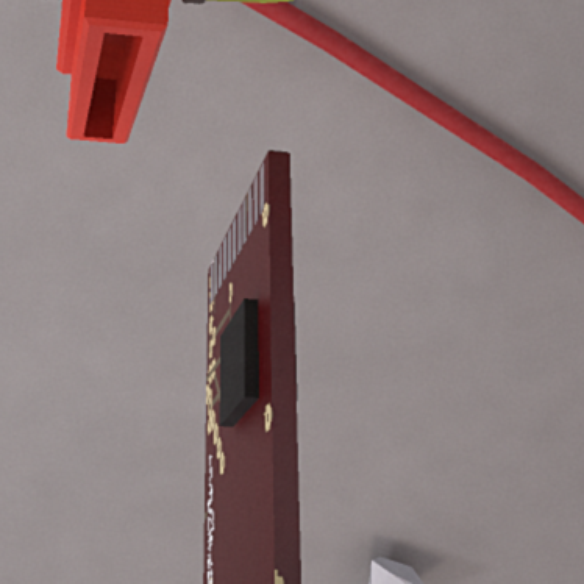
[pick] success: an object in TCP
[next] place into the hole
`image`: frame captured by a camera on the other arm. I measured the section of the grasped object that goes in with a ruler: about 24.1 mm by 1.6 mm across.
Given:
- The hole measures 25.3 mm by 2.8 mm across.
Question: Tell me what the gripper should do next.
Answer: Tilt the object's back end 11° away from the camera, pivoting on its tip. Shift the object 0.012 m left and 0.002 m toward the camera. Then guide it straight in.
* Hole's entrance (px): [109, 93]
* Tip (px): [244, 216]
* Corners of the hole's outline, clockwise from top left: [104, 32], [143, 36], [112, 139], [83, 136]
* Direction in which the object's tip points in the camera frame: [0.04, -0.87, 0.49]
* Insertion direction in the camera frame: [0.05, -0.95, 0.32]
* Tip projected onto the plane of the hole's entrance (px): [246, 108]
